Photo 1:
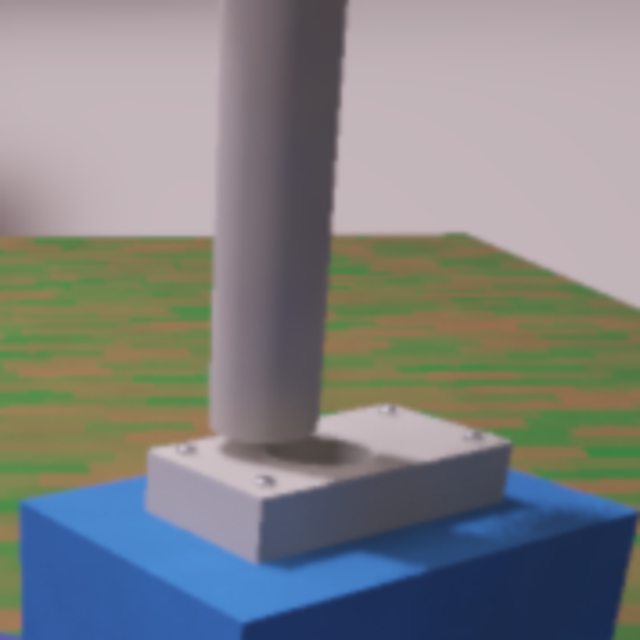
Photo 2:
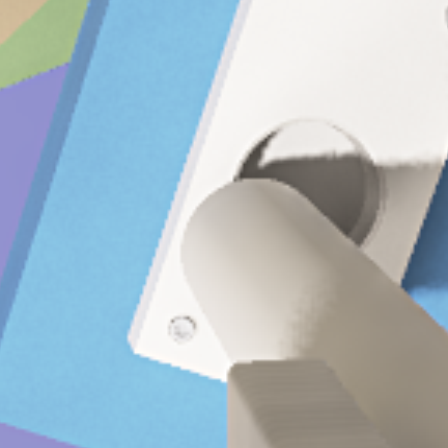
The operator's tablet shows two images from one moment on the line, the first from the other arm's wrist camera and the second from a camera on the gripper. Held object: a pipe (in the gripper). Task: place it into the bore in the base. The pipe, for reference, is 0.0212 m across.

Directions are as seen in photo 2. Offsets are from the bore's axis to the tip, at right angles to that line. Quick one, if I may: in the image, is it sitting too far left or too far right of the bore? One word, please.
left
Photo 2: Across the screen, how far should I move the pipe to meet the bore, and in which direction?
9 mm to the right
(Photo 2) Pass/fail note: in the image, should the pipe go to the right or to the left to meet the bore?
To the right
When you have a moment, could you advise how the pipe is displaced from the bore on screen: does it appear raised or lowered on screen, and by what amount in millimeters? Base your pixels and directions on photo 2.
Lowered, 7 mm
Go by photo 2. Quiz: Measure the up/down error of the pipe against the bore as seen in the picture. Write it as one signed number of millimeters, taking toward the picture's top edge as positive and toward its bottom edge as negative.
-7 mm
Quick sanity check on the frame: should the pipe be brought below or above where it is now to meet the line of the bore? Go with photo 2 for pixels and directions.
Above
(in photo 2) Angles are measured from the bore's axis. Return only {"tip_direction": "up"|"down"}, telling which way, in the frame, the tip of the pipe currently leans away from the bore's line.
{"tip_direction": "up"}
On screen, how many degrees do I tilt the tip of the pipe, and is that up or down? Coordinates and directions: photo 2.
4°, down
